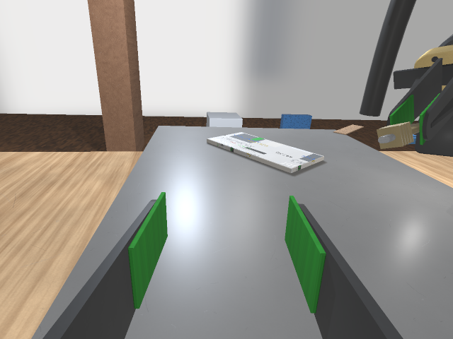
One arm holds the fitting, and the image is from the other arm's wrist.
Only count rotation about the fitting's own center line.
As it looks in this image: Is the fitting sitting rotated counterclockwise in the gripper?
yes

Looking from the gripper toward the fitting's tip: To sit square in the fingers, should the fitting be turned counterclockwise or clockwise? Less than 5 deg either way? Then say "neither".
counterclockwise
